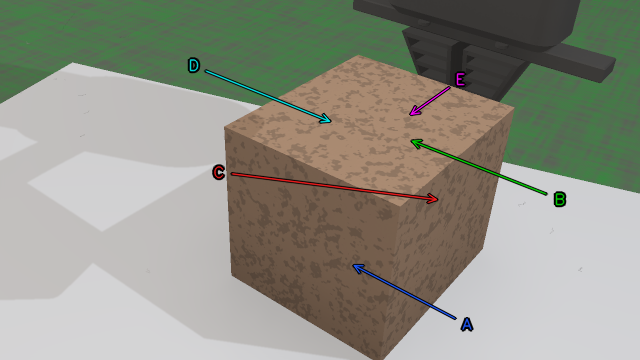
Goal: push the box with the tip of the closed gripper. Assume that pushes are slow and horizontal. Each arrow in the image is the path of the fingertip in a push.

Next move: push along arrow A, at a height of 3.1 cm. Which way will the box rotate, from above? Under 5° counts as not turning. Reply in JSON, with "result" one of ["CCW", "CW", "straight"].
{"result": "CW"}

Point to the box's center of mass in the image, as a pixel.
[367, 194]
